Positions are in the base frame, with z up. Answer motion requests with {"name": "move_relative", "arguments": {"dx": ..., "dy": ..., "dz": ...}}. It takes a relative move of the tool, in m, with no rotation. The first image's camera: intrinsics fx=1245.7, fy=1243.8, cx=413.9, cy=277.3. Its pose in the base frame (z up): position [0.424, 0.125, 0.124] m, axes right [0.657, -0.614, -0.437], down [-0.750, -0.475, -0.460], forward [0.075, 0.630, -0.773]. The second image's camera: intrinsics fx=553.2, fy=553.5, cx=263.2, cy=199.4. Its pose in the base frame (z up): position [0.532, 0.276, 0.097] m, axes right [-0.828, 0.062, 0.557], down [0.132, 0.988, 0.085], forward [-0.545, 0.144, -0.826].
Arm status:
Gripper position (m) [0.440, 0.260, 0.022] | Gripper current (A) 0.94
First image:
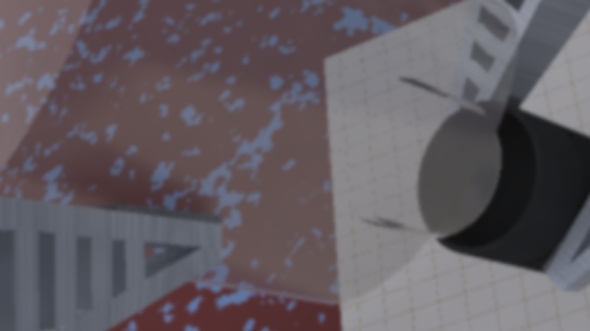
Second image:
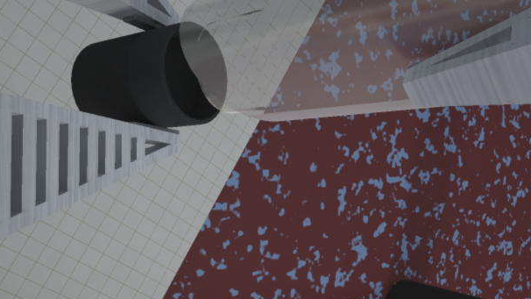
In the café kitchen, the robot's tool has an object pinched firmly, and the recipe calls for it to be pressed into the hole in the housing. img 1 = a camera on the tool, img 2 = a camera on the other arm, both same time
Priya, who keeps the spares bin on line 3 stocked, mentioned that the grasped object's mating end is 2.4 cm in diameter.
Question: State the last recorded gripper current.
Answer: 0.94 A
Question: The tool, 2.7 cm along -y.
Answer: {"name": "move_relative", "arguments": {"dx": 0.000, "dy": -0.027, "dz": 0.000}}
